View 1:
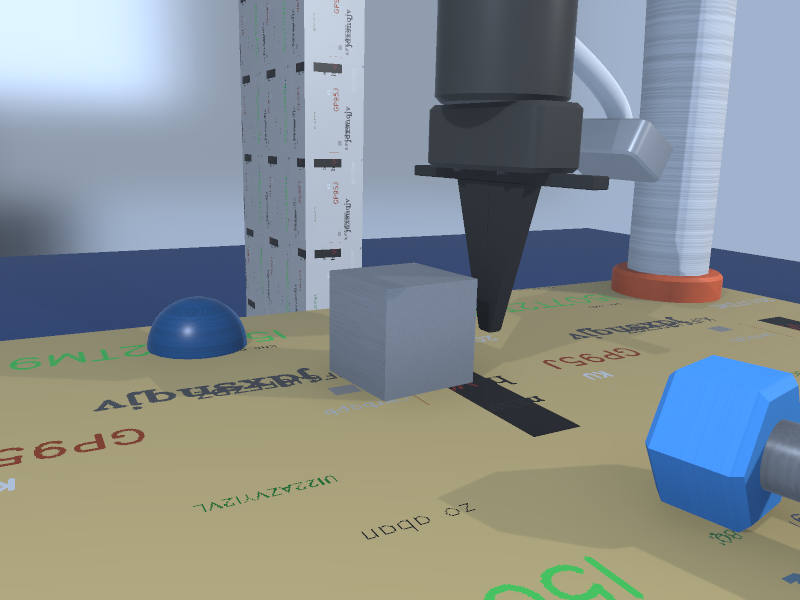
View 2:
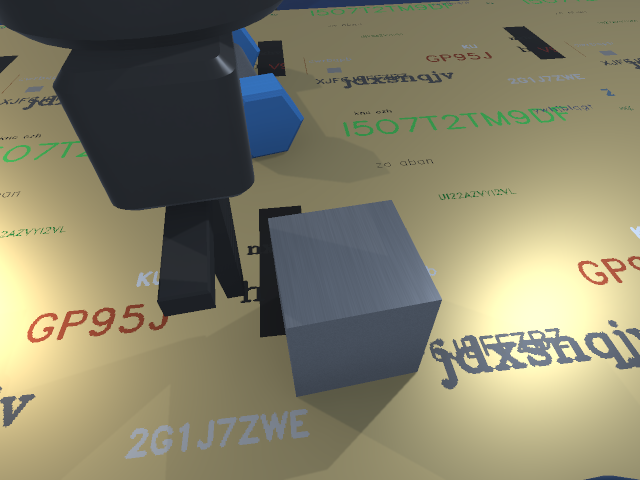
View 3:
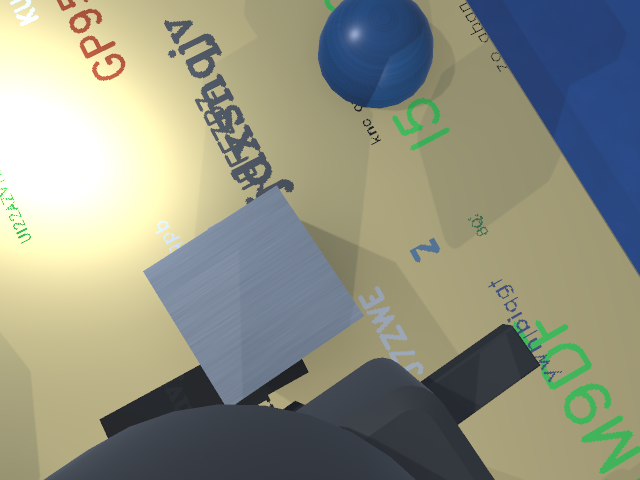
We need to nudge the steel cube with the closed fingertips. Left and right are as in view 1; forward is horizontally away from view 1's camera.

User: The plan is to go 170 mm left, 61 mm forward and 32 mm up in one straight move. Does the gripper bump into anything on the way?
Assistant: Yes.
